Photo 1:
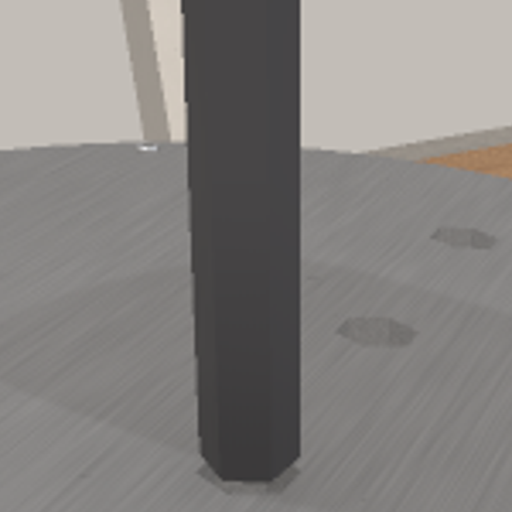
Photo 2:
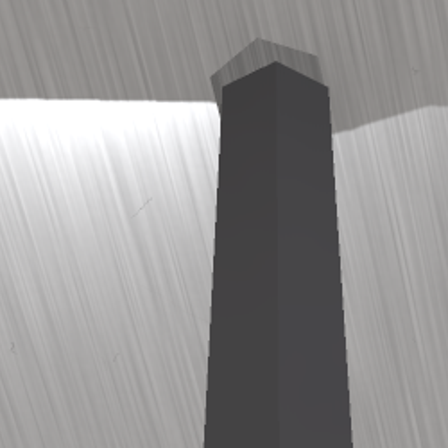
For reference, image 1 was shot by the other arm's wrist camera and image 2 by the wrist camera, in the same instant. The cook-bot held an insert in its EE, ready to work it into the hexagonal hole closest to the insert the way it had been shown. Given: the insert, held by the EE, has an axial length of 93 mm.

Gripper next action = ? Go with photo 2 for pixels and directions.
Tilt the insert's back end 9 degrees to the near side, pivoting on its tip. Turn it 13 degrees counterclockwise, as seen from its back end. Move the insert 1 mm left and 1 mm to the near side. Then push it straight in.
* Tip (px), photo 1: [250, 460]
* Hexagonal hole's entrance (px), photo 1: [248, 471]
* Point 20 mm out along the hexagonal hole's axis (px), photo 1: [257, 312]
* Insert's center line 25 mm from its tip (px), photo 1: [246, 269]
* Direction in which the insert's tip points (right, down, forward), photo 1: [0.02, 0.81, 0.58]
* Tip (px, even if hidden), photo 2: [275, 108]
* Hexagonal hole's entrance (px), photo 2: [270, 95]
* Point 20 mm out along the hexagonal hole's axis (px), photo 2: [265, 190]
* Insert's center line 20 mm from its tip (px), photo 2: [276, 238]
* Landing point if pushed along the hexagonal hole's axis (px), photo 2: [275, 100]
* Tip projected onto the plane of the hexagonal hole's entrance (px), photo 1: [249, 474]

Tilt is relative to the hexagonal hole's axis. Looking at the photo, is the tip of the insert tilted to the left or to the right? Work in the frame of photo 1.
To the right.

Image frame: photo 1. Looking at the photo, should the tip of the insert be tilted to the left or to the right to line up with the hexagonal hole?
To the left.
